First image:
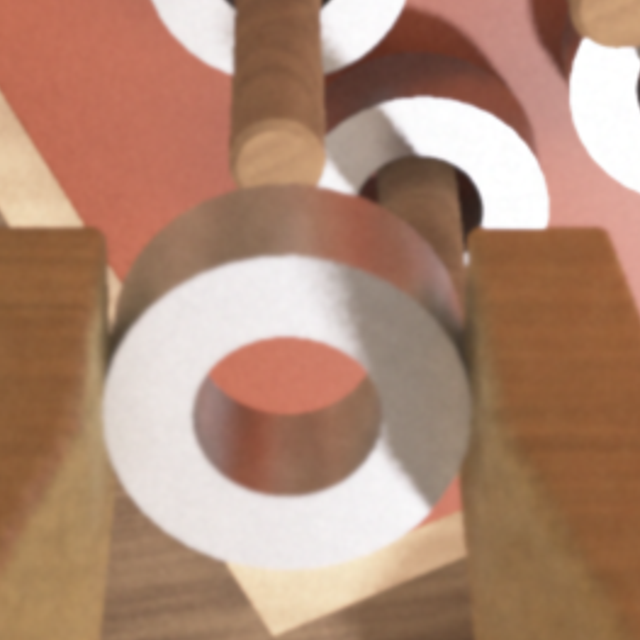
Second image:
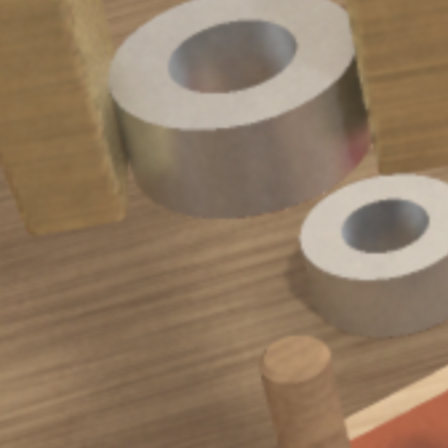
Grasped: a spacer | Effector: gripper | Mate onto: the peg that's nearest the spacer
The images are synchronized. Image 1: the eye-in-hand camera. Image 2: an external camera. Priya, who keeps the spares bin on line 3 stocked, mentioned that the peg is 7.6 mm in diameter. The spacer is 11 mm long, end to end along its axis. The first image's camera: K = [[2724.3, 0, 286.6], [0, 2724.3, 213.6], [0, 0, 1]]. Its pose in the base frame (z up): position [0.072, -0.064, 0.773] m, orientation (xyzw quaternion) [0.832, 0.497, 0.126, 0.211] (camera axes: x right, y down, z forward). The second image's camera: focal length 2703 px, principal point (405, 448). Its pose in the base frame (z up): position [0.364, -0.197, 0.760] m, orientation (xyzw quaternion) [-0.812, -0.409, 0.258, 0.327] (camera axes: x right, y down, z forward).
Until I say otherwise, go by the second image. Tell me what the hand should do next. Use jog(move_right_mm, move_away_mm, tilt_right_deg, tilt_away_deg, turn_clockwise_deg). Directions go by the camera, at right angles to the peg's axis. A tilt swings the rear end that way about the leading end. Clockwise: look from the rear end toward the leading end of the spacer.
jog(-0.8, -0.3, 0, 0, 0)
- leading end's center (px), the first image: (287, 336)
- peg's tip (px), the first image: (277, 166)
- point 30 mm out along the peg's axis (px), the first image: (275, 368)
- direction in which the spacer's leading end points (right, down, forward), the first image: [0.00, -0.47, 0.88]
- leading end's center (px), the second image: (253, 146)
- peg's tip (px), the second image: (293, 354)
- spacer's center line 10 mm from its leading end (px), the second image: (233, 61)
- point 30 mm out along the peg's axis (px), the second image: (238, 119)
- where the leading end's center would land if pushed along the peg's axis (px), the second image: (300, 351)
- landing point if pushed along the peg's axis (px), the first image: (287, 162)
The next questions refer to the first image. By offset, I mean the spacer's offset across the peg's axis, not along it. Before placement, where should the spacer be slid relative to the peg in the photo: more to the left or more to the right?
It should be slid more to the left.
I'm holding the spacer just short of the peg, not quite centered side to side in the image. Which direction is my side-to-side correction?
Leftward.
